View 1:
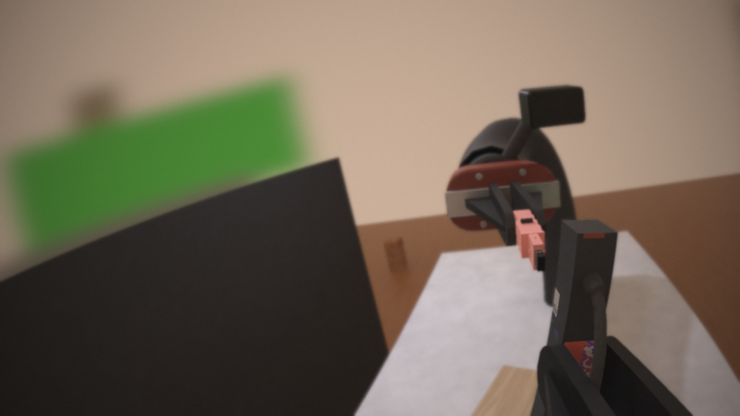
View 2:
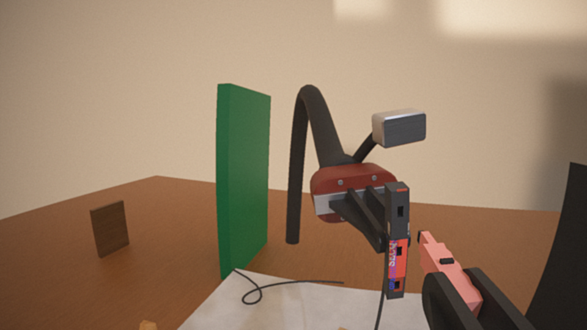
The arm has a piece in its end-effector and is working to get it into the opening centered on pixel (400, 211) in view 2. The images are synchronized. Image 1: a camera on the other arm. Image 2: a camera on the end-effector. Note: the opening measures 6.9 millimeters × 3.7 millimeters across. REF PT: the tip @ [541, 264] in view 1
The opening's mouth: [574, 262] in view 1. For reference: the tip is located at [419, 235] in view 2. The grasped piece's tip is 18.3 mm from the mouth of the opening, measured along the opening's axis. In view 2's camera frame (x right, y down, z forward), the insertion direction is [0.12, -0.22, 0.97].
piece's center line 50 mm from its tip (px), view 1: [524, 226]
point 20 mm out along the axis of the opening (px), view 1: [558, 243]
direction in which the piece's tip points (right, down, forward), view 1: [-0.30, 0.24, -0.92]
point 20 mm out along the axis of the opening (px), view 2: [409, 225]
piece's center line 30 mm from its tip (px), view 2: [437, 263]
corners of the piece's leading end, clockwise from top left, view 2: [418, 230], [423, 230], [421, 240], [416, 240]
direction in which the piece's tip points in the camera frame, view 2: [0.16, -0.19, 0.97]
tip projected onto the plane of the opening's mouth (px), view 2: [410, 221]
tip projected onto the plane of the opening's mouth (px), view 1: [553, 284]
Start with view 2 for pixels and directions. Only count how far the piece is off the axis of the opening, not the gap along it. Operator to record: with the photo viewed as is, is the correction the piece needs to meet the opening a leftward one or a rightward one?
Leftward
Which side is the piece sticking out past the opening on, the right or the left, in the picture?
right
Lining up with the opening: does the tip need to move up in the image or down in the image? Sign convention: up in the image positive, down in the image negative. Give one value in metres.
+0.0063
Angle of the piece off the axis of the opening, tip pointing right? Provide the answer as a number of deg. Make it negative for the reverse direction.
+2.4
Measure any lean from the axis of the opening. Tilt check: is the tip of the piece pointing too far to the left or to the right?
right
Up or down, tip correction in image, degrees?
Up 1.5°
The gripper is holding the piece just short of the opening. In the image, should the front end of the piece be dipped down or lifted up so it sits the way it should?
up
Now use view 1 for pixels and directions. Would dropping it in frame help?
No
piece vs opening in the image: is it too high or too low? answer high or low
low
